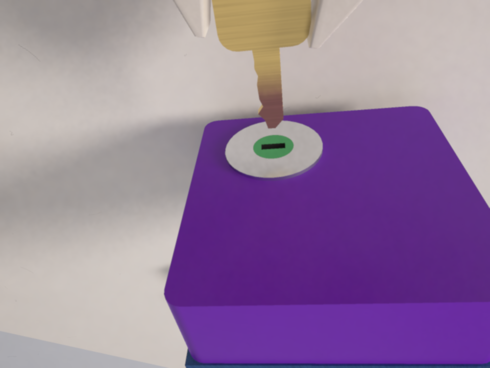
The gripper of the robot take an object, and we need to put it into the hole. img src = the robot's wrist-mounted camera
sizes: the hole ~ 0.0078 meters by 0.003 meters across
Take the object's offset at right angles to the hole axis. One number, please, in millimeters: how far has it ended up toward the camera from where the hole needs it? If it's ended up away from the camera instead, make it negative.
+3.8 mm
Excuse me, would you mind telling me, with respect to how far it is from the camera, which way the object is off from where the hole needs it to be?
Too near the camera
